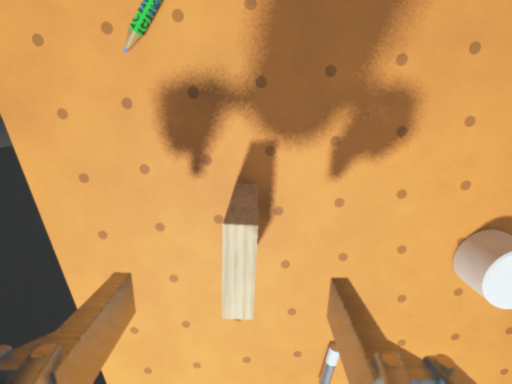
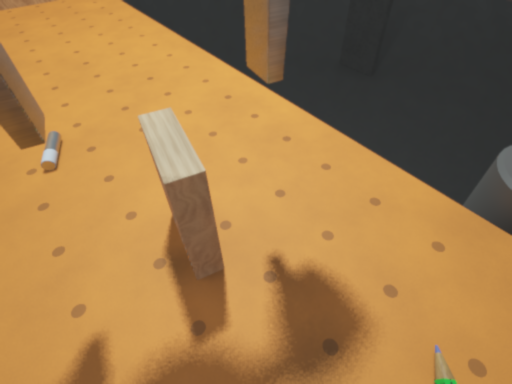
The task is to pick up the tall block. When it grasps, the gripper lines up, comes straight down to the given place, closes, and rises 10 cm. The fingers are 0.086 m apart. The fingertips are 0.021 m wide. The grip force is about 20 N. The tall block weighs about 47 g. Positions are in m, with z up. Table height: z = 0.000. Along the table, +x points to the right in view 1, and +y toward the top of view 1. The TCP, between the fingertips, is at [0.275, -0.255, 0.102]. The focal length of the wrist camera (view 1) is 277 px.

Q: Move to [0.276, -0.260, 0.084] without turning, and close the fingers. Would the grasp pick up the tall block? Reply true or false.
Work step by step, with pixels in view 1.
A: Open fingertips: [151, 278] and [320, 282]
Their height above the table: 0.084 m
Way in: clear.
Between the pads: nothing. They close 0.005 m short of it.
Answer: false
